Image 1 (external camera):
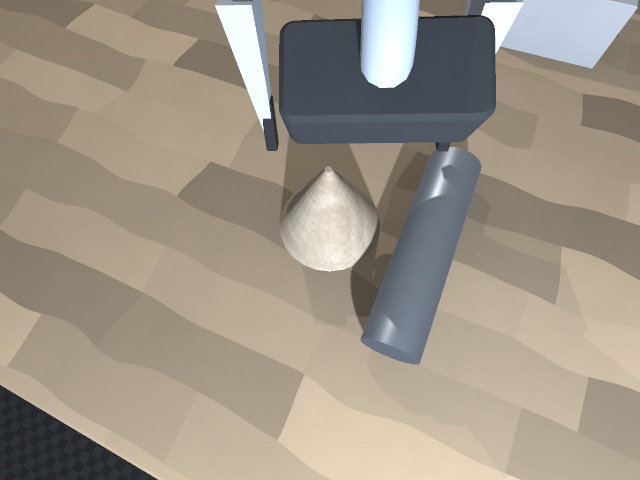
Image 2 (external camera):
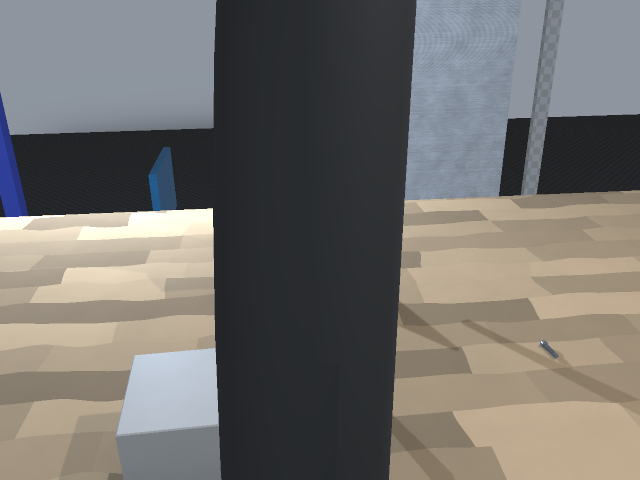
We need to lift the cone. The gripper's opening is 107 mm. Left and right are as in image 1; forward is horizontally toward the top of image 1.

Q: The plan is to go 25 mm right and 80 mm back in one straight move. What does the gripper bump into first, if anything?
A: Nothing
